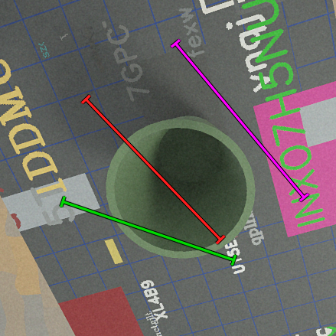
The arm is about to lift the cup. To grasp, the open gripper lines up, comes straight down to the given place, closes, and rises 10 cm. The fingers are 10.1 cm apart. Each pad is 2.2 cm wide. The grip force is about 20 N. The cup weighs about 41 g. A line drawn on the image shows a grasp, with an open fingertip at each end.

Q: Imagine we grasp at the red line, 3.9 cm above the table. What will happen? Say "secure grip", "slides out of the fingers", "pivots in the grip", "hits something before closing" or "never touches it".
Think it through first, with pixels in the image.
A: Open fingertips: (85, 99) and (220, 239)
Way in: clear.
The fingers overlap it by 3.2 cm from their tips.
Width at the pads: 6.2 cm
Once gripped, the pads press on it about 10° from head-on.
Weight: about 41 g
Center of mass: (186, 167), 1.4 cm horizontally from the middle of where it's gripped
The pads can hold that.
Answer: secure grip
